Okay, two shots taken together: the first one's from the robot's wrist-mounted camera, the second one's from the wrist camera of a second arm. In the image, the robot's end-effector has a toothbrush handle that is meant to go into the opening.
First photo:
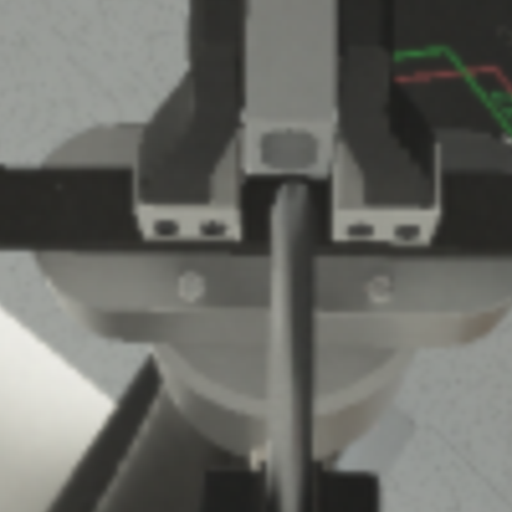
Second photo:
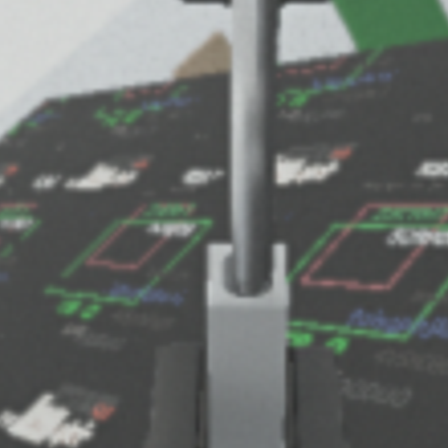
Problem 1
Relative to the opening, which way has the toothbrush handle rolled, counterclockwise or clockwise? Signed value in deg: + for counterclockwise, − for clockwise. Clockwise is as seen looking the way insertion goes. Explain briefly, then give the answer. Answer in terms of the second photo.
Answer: Across its leading end, its midline runs from (240, 282) to (265, 282)
Matched to the opening, that would run from (240, 282) to (265, 282)
So it's rolled about 0°
So: 0
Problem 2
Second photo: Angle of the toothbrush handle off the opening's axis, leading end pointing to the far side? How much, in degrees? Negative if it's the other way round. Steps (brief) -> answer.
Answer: Leading end at (253, 282)
30 mm back along its center line: (254, 71)
If it were straight, that would be at (254, 71)
The difference has a component of 0.2 px to the far side
At about 3.54 px/mm, that's 0.2 / 3.54 = 0.1 mm
Its tail end leans asin(0.1 / 30) = 0° that way
So: 0
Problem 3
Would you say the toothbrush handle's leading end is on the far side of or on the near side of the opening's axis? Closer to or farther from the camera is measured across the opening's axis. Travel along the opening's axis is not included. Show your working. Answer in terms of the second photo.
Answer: The second photo: leading end at (253, 282), opening at (247, 272)
The first photo: leading end at (294, 192), opening at (289, 150)
Let g be the gap along the axis, d the offset away from the second photo's camera, and s the offset to the right in the second photo
s ≈ 0.8 mm
In the second photo it looks -1.3 mm out along the axis: 0.83 g + 0.56 d = -1.3
In the first photo it looks 5.1 mm out along the axis: 0.91 g - 0.42 d = 5.1
Solving: g = 2.7 mm, d = -6.3 mm
So: Near side
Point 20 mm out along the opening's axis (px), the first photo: (286, 306)
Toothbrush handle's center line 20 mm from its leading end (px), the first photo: (292, 343)
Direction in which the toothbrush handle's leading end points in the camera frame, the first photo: [0.02, -0.97, 0.25]
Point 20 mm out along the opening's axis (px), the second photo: (247, 143)
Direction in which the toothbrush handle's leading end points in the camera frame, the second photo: [0.00, 0.82, 0.57]
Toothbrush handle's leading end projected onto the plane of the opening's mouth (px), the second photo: (253, 299)
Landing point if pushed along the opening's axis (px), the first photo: (294, 171)
